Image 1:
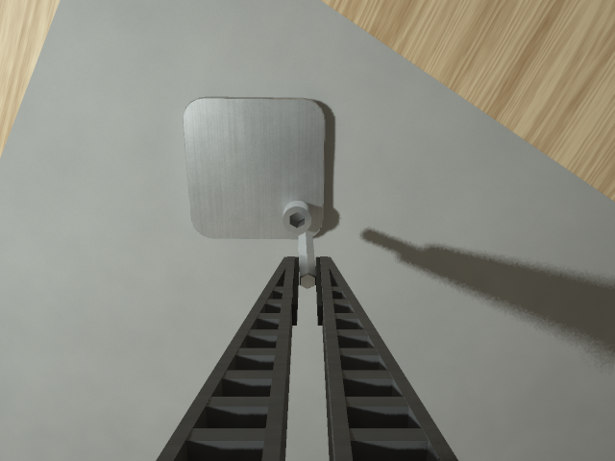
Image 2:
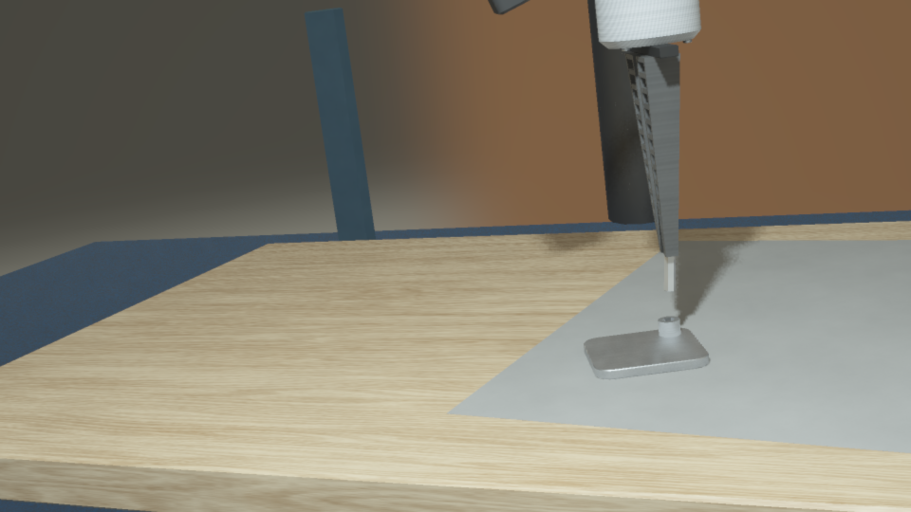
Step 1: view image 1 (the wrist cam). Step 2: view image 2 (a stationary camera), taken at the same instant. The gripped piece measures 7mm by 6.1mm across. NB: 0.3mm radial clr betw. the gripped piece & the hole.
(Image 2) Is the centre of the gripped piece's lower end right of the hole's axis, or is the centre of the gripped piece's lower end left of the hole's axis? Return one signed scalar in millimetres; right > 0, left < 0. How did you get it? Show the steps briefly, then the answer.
Tip at (669, 290), hole at (668, 319)
Gap along the axis ≈ 16.6 mm
Pushed straight in, it lands at (671, 317)
Its miss has a component of 3.4 px right
Scale that way ≈ 1.67 px/mm
Offset = 3.4 / 1.67 = 2.0 mm
Answer: +2.0
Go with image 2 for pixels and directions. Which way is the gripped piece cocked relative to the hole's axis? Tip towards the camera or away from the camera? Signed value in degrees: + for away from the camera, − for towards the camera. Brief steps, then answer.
If it were straight, the gripped piece would be seen about 74° from end-on
It's seen about 77° from end-on
Its back end leans 77 - 74 = 3° away from the camera, so its tip points towards the camera
Answer: -3
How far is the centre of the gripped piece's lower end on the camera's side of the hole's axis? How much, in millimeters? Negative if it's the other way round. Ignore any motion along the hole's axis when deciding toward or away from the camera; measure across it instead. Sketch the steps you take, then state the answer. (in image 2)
Image 2: tip at (669, 290), hole at (668, 319)
Image 1: tip at (305, 239), hole at (297, 220)
Let g be the gap along the axis, d the offset away from image 2's camera, and s the offset to the right in image 2
s ≈ 2.1 mm
In image 2 it looks 17.2 mm out along the axis: 0.96 g + 0.3 d = 17.2
In image 1 it looks 4.1 mm across the axis (right is positive): 0.99 d - 0.13 s = 4.1
Solving: g = 16.5 mm, d = 4.4 mm
Answer: -4.4
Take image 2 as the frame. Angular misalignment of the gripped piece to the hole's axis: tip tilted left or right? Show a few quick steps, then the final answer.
Tip at (669, 290)
20 mm back along its center line: (669, 258)
If it were straight, that would be at (666, 259)
The difference has a component of 3.0 px right
At about 1.69 px/mm, that's 3.0 / 1.69 = 1.8 mm
Its back end leans asin(1.8 / 20) = 5° that way, so its tip points left
Answer: Left
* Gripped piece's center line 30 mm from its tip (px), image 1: (307, 276)
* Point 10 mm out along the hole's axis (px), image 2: (667, 303)
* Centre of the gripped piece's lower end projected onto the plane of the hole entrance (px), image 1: (305, 226)
